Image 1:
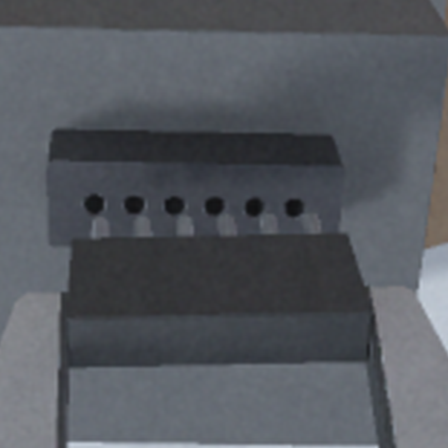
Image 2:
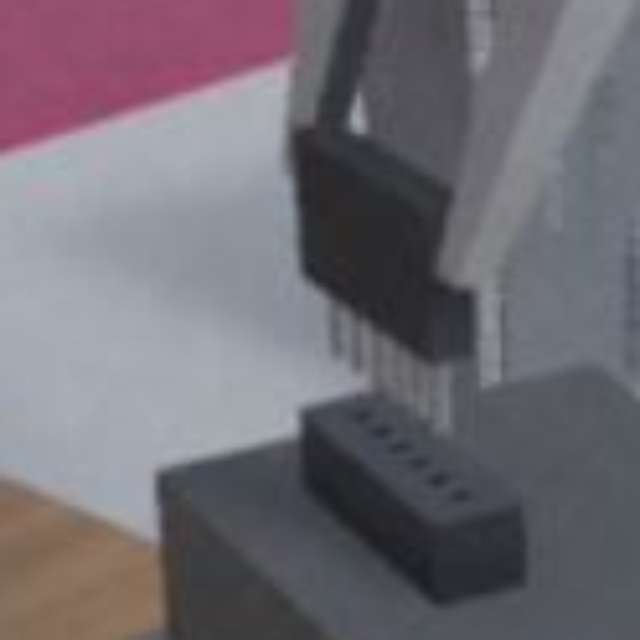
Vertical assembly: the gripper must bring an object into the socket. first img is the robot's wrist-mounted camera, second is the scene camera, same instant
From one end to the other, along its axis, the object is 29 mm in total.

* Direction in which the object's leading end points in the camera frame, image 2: [0.00, 0.90, 0.44]
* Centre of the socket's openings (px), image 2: [408, 453]
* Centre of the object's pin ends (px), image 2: [388, 392]
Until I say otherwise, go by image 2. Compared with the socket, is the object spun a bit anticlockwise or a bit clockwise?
anticlockwise
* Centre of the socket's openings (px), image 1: [194, 207]
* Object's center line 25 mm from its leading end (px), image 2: [380, 194]
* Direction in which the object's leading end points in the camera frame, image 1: [-0.01, -0.49, 0.87]
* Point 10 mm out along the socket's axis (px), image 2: [404, 377]
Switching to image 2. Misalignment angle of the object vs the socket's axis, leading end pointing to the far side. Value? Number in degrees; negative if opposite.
0
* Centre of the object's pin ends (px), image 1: [205, 222]
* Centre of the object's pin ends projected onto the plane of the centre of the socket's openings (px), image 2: [391, 454]
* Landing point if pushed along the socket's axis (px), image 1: [202, 194]
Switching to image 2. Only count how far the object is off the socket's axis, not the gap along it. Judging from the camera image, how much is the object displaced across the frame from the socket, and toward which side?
2.0 mm toward the left
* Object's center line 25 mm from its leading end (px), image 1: [216, 323]
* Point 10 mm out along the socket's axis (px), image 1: [198, 241]
